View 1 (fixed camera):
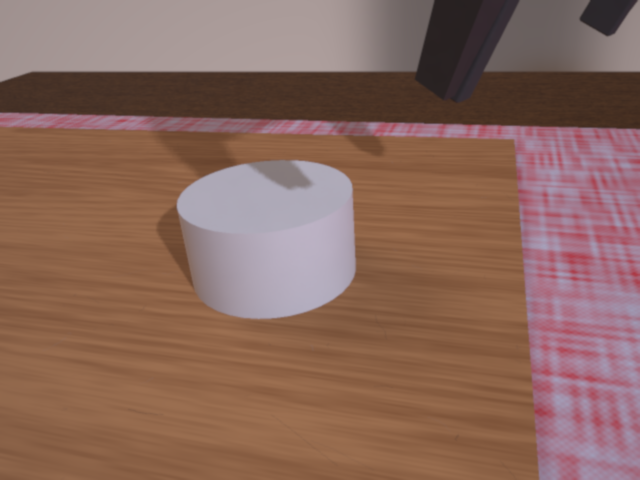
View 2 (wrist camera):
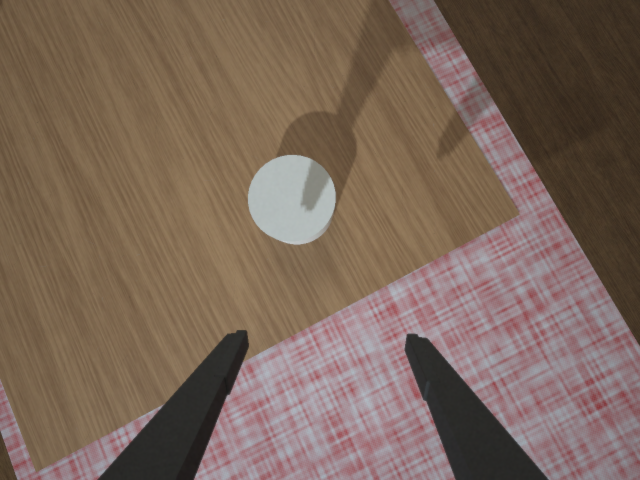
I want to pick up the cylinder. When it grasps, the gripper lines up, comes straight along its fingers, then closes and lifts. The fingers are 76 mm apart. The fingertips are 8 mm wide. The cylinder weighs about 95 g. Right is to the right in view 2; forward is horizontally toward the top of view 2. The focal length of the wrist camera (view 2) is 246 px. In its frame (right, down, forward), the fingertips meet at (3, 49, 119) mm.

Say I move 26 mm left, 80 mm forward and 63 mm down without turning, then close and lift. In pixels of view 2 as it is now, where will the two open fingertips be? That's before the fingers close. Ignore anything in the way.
(242, 206) and (341, 206)

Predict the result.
It's held firmly, and lifts cleanly.

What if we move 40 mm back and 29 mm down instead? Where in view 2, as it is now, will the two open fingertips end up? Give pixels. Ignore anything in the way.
(262, 391) and (391, 394)

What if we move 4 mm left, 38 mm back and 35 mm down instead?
(257, 383) and (381, 387)

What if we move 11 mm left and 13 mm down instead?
(236, 330) and (377, 333)

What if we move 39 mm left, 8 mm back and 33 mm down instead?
(202, 334) and (323, 336)
